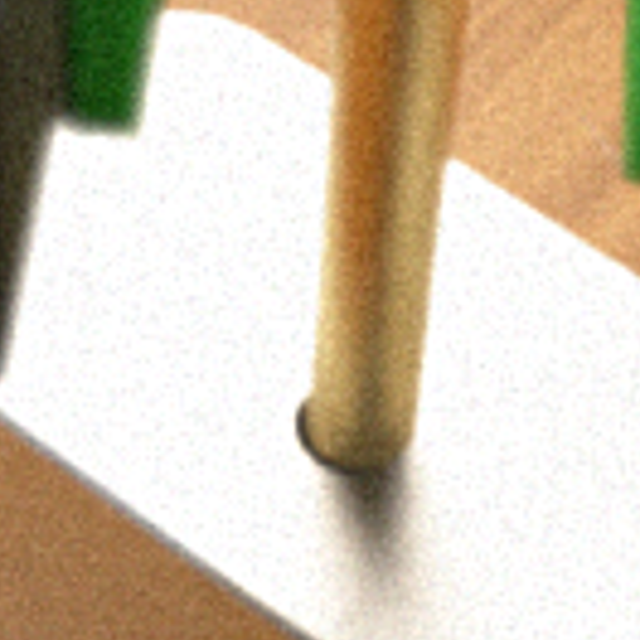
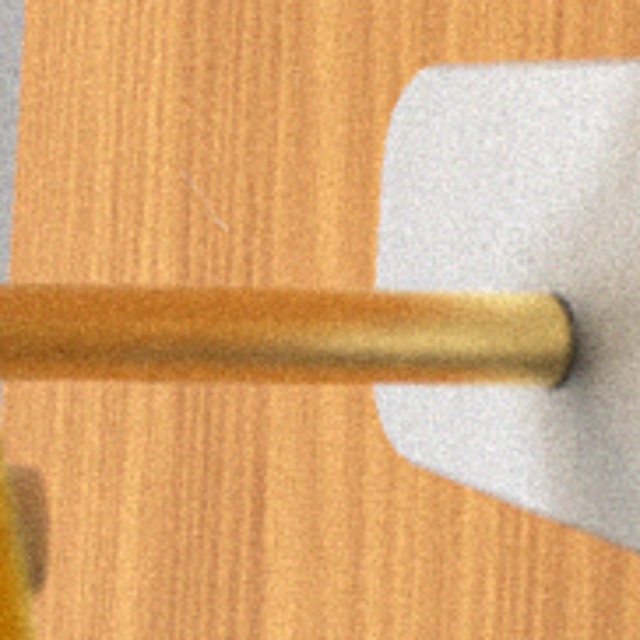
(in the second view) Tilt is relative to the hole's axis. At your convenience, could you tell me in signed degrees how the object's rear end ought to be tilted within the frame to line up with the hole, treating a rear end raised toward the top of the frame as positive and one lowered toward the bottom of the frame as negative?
+3°
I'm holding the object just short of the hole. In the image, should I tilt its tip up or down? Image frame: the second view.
Down
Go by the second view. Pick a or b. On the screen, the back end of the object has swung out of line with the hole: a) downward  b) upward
a
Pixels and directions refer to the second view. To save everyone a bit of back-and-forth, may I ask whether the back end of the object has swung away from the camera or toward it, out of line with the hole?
Toward
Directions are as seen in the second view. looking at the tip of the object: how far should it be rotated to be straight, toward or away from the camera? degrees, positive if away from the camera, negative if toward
-2°
